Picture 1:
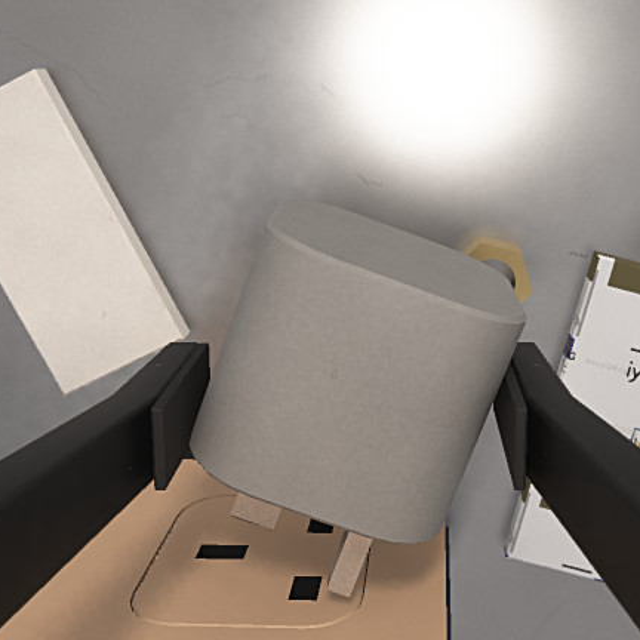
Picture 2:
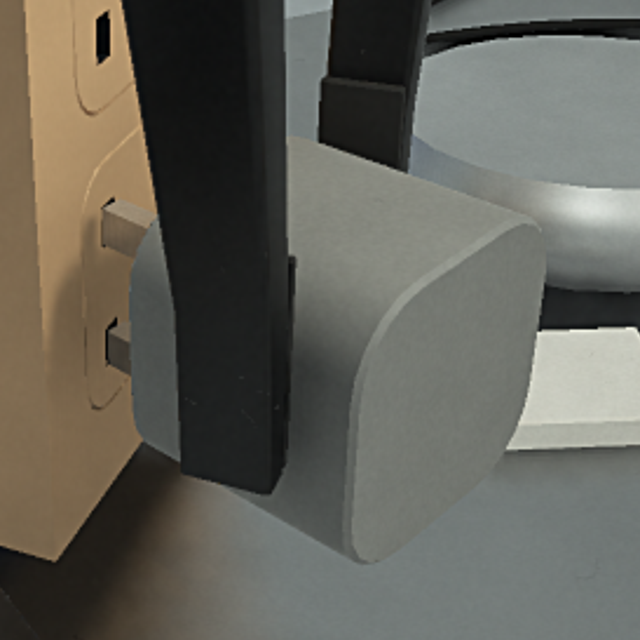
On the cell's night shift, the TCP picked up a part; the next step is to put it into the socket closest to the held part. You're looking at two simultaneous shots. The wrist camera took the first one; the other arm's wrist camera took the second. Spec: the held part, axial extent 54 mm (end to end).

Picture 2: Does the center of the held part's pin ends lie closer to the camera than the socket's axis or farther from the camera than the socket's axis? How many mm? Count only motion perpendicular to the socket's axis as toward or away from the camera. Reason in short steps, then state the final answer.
Picture 2: tip at [153, 259], socket at [133, 256]
Picture 1: tip at [292, 532], socket at [262, 552]
Let g be the gap along the axis, d the offset away from picture 2's camera, and s the offset downward in picture 2
s ≈ -0.3 mm
In picture 2 it looks 3.3 mm out along the axis: 0.94 g + 0.35 d = 3.3
In picture 1 it looks 5.4 mm across the axis (right is positive): -0.74 d + 0.67 s = 5.4
Solving: g = 6.3 mm, d = -7.6 mm
Final answer: 7.6 mm closer
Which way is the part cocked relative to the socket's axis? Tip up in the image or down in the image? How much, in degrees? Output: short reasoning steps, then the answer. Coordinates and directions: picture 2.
Tip at [153, 259]
50 mm back along its center line: [423, 382]
If it were straight, that would be at [476, 318]
The difference has a component of 69.9 px down in the image
At about 7.15 px/mm, that's 69.9 / 7.15 = 9.8 mm
Its rear end leans asin(9.8 / 50) = 11° that way, so its tip points up in the image
Final answer: 11 degrees up
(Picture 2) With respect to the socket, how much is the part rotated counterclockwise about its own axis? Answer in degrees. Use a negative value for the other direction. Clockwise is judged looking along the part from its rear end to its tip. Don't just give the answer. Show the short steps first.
Across its tip, its midline runs from [152, 179] to [155, 333]
Matched to the socket, that would run from [154, 178] to [153, 334]
So it's rolled about 2° counterclockwise
Final answer: 2
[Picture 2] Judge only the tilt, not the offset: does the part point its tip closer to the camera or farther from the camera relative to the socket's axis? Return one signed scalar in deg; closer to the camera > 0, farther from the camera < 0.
-17
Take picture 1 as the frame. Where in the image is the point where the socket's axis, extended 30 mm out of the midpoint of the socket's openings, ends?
[258, 397]
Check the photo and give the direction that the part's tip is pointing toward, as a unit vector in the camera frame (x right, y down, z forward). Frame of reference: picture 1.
[-0.35, 0.92, 0.15]
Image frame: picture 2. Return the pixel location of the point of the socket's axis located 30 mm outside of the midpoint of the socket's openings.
[310, 289]
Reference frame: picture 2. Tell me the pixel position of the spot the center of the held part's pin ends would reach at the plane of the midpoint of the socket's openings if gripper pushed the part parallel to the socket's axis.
[117, 252]
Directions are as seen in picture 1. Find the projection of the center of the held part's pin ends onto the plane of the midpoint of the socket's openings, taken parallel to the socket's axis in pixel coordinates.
[293, 565]
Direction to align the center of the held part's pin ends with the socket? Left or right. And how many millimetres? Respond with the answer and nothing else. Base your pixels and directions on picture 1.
5.5 mm left
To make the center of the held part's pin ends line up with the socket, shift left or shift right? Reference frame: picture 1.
left
